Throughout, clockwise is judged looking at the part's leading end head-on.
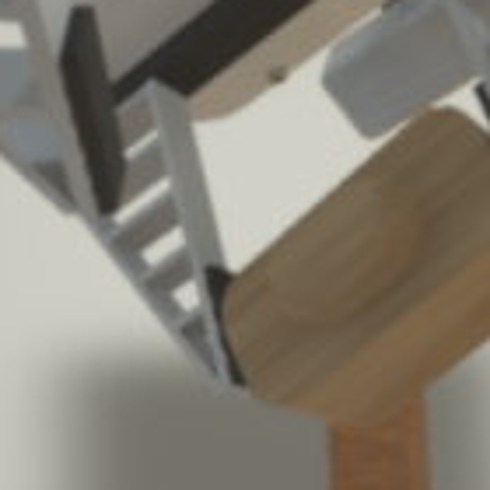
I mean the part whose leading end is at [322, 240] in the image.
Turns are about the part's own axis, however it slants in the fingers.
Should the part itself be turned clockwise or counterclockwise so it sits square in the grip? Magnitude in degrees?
clockwise, 9 degrees

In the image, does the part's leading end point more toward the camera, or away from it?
toward

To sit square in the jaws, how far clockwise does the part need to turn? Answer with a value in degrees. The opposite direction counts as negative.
9
